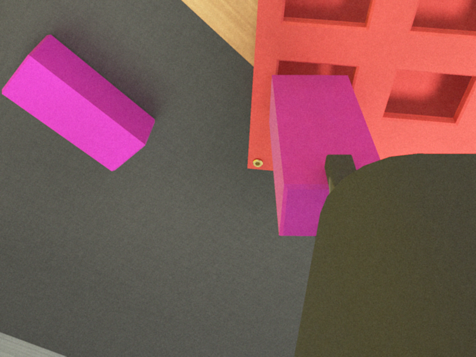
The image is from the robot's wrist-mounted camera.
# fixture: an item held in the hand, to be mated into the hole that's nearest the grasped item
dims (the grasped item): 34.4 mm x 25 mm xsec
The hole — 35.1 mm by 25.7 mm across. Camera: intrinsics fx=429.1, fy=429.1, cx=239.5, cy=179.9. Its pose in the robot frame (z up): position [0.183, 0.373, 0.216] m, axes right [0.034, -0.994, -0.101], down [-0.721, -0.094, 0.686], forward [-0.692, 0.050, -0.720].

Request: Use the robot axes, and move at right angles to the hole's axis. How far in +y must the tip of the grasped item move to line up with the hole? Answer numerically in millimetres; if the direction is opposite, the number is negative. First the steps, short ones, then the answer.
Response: Move right ≈ 3.3 mm, along [0.17, -0.99, 0.00]
Move away from the camera ≈ -3.1 mm, along [-0.99, -0.17, 0.00]
y: 3.3 × -0.99 + -3.1 × -0.17 = -2.7 mm
Answer: -2.7

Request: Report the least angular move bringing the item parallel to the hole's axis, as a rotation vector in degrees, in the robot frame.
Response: [-6, -2, 0]

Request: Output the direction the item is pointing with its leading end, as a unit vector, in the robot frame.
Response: [-0.04, 0.10, -0.99]

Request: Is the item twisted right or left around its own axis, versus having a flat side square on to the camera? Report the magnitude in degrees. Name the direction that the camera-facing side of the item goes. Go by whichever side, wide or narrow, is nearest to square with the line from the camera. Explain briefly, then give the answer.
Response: Across its leading end, its midline runs from [272, 97] to [340, 98]
Square to the camera, that would run from [273, 106] to [340, 89]
So it's rolled about 17° right
Answer: Right, 17 degrees

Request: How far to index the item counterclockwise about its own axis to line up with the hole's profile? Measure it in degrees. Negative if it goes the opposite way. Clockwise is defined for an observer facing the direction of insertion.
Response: -2

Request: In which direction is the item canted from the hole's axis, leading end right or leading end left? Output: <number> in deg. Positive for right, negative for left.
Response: -6

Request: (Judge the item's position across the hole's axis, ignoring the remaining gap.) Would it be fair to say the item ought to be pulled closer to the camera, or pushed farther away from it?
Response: pulled

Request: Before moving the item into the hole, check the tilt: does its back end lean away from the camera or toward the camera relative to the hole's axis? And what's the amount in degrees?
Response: Toward, 1 degree

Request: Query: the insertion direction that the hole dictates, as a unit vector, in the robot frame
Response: [0.00, 0.00, -1.00]
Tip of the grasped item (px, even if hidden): [306, 98]
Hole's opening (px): [313, 89]
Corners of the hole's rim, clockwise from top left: [278, 61], [356, 67], [345, 115], [273, 109]
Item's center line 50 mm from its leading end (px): [321, 164]
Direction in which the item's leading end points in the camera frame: [0.00, -0.66, 0.75]
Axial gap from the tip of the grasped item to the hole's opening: 2.2 mm
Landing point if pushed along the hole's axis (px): [306, 95]
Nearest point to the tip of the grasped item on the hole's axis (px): [313, 91]
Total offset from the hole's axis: 4.6 mm
